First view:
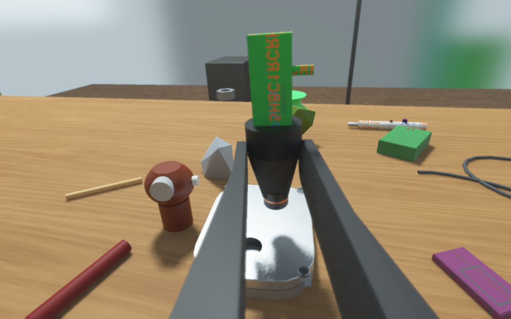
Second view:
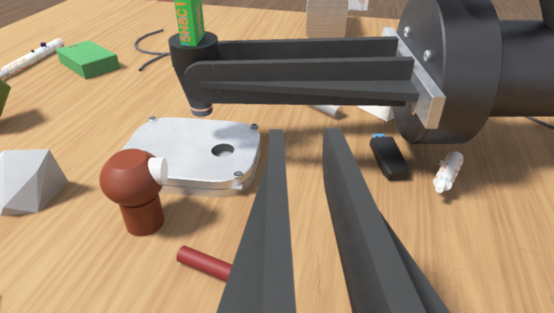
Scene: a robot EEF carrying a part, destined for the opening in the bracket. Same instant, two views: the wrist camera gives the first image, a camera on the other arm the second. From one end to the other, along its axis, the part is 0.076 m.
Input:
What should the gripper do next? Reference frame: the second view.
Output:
Shift the part 9 mm right and 16 mm towards the camera. Then guide it straight in.
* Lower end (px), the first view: (276, 202)
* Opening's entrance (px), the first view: (249, 246)
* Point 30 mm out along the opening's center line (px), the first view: (245, 194)
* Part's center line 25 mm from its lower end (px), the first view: (274, 157)
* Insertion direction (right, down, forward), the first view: [0.04, 0.89, 0.45]
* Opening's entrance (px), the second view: (222, 150)
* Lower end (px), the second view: (202, 111)
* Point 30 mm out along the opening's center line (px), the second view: (218, 102)
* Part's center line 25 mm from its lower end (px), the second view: (197, 70)
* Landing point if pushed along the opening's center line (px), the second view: (205, 136)
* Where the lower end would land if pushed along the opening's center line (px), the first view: (276, 229)
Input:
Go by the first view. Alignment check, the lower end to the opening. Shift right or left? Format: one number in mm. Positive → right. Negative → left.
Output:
-14
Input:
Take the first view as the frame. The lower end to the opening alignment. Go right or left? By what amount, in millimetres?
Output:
14 mm left
